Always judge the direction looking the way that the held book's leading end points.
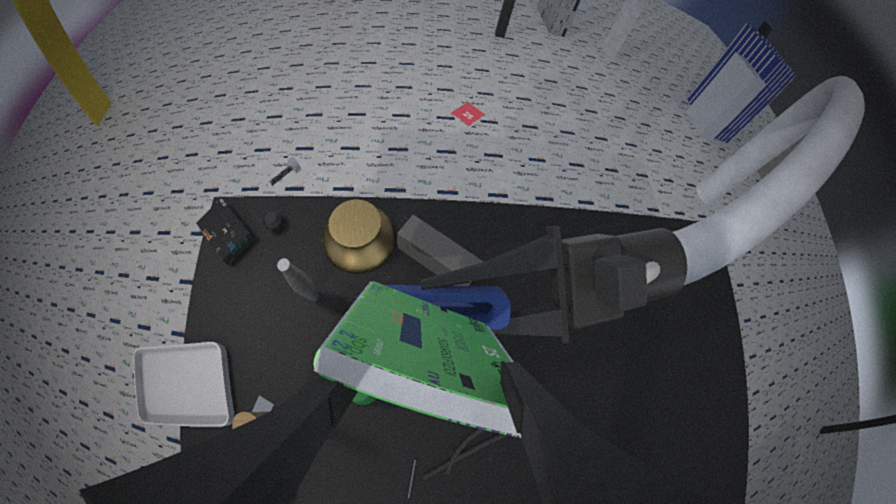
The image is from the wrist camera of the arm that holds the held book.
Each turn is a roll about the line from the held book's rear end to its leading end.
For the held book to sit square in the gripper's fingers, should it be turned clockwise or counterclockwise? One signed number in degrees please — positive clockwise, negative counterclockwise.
-22.0
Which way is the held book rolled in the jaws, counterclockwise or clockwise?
clockwise
